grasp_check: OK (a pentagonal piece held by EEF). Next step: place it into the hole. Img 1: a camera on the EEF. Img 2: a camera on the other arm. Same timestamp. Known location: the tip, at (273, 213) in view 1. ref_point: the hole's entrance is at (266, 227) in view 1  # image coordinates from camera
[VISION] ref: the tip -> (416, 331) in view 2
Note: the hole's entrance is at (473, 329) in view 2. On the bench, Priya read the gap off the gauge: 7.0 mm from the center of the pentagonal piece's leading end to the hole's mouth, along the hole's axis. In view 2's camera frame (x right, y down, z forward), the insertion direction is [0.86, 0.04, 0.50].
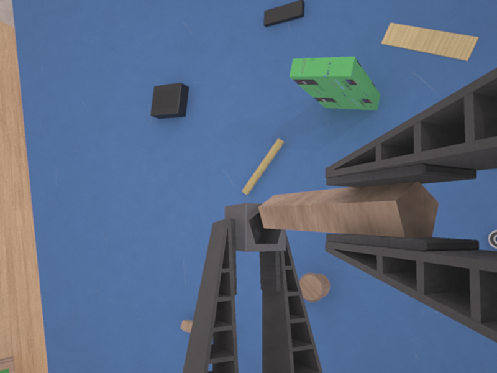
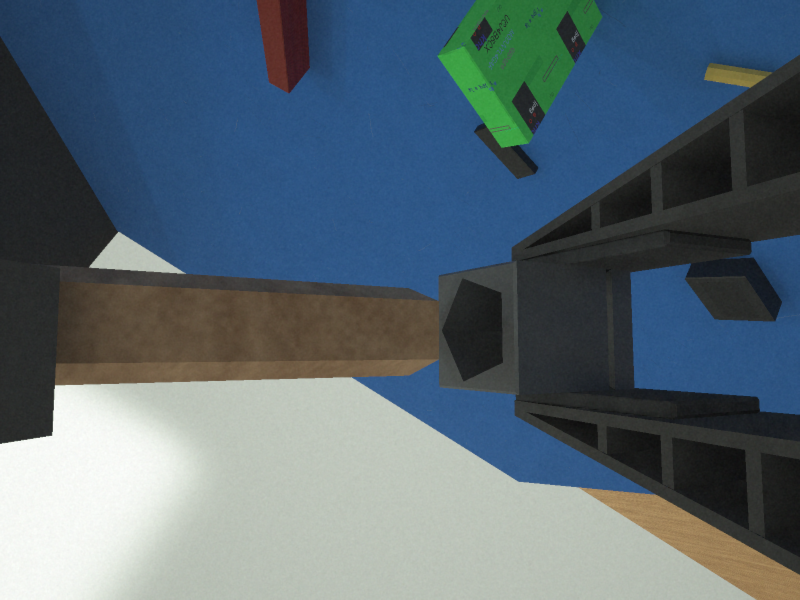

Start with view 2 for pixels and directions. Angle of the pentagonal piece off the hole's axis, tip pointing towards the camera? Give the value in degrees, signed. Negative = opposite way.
-2
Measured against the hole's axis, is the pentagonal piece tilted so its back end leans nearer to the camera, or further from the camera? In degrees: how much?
2° nearer
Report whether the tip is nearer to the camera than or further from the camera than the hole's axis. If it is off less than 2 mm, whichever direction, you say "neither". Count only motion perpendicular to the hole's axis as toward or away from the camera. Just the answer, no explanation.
further
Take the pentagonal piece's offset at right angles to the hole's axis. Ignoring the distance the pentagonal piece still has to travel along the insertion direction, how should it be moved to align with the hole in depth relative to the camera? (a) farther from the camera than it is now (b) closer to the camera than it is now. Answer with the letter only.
b
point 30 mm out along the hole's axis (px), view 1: (305, 226)
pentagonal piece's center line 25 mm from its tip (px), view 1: (307, 212)
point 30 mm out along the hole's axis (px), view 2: (292, 325)
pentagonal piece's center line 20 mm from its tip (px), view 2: (300, 329)
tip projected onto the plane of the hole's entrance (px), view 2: (452, 331)
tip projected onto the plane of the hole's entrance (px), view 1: (265, 214)
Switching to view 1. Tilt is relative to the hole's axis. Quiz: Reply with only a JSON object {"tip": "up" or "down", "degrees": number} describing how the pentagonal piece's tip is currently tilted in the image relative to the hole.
{"tip": "up", "degrees": 2}
